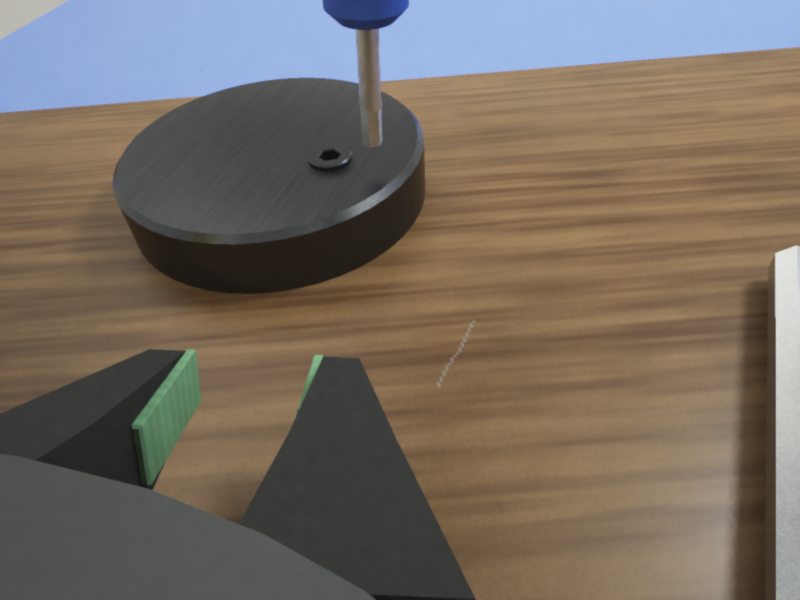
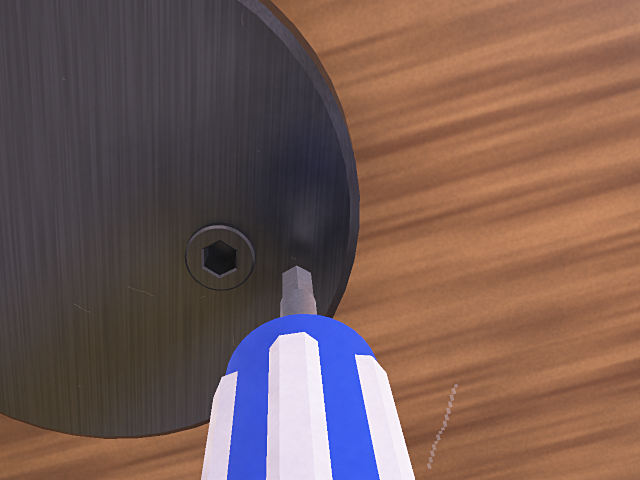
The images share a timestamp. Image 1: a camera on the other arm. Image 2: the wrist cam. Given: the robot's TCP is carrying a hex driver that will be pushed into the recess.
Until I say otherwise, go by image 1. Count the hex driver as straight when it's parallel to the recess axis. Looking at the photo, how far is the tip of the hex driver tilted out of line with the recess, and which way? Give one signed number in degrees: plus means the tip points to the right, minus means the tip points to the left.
-3°
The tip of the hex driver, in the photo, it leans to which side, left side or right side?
left
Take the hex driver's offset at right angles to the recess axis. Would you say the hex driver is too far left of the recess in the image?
No
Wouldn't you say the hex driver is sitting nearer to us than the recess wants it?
Yes
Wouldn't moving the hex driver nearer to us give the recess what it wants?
No
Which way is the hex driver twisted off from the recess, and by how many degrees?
Counterclockwise, 3°
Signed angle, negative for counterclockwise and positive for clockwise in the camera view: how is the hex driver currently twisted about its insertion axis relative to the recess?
-3°
